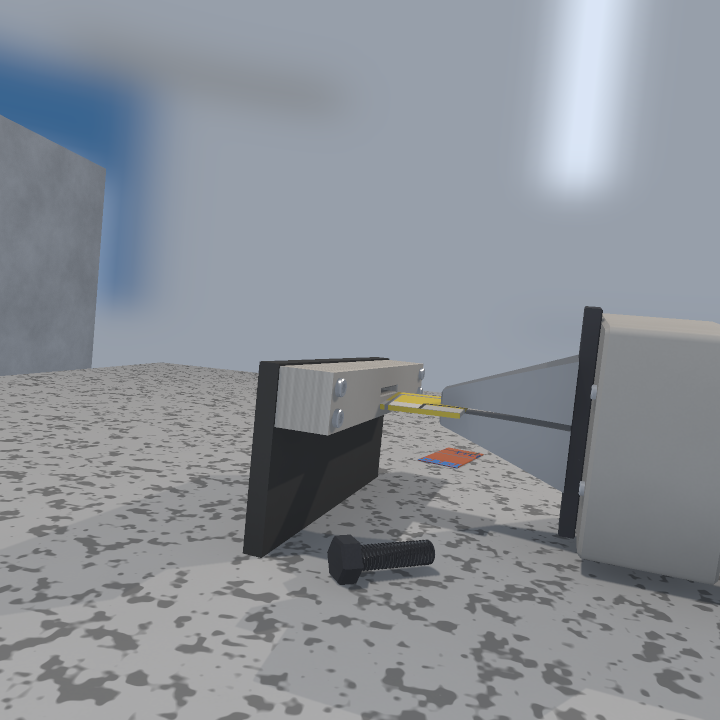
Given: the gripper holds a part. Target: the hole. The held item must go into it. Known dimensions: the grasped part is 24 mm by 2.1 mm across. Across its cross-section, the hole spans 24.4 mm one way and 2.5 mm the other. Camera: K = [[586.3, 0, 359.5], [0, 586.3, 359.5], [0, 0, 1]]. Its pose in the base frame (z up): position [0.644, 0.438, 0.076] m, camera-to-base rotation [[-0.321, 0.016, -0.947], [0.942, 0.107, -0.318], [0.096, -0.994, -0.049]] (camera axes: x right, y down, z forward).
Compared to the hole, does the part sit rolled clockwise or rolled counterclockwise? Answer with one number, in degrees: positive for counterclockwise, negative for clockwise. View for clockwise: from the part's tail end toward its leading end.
8

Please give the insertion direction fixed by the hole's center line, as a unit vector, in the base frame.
[0.00, -1.00, 0.00]

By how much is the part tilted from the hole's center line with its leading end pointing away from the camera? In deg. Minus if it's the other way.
2

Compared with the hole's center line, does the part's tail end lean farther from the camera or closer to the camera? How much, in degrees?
2° closer

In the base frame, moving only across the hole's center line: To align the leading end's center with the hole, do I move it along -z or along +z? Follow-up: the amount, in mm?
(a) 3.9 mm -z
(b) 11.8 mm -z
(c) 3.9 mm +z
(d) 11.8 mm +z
c

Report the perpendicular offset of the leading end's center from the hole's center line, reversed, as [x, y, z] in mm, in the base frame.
[-1.0, 0.0, 3.9]
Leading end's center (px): (389, 400)
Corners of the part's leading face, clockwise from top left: (379, 403), (397, 391), (397, 396), (379, 409)
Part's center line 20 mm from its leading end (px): (436, 405)
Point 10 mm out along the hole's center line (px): (412, 393)
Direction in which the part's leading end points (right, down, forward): [-0.93, -0.09, 0.35]
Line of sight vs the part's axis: 73°

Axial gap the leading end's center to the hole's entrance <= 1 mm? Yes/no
Yes
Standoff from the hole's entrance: 0.5 mm
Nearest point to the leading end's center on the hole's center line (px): (390, 390)
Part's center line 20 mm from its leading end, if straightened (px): (436, 406)
